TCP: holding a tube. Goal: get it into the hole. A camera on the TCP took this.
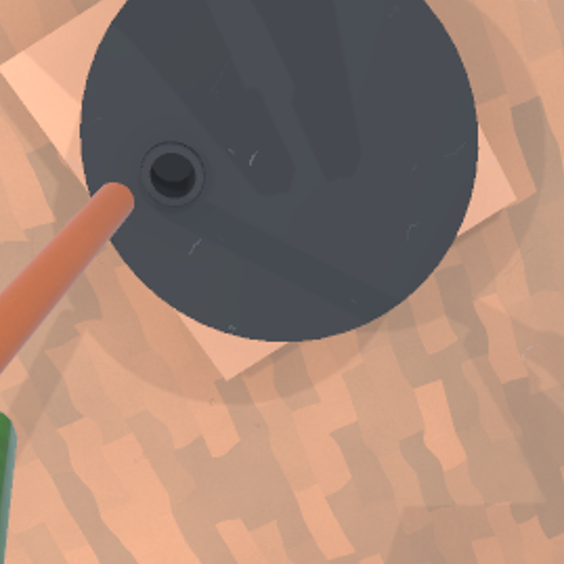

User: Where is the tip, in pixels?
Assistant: (115,200)
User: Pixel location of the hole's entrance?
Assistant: (173,175)
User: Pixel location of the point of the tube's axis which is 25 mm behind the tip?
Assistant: (81,239)
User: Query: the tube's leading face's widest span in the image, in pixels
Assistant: 39
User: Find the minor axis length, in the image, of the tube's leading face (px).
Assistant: 33
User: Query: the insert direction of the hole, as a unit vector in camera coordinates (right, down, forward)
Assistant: [-0.23, -0.41, 0.88]
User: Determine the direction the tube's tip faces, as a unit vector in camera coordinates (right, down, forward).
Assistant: [-0.02, -0.49, 0.87]
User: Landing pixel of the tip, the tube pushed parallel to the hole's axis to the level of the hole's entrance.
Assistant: (118,190)
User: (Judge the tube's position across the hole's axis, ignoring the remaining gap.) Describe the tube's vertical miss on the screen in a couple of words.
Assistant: Too far down
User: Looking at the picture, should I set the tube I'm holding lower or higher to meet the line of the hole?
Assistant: higher
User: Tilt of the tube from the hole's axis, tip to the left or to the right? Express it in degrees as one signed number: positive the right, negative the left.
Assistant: 12
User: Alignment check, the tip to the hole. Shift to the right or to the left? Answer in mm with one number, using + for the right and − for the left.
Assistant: 11.4
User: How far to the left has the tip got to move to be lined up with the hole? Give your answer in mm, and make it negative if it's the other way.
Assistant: -11.4
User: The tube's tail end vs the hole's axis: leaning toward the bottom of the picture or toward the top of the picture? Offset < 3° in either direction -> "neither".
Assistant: Down
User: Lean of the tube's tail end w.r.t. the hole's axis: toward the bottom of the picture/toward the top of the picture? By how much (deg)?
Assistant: 5° down
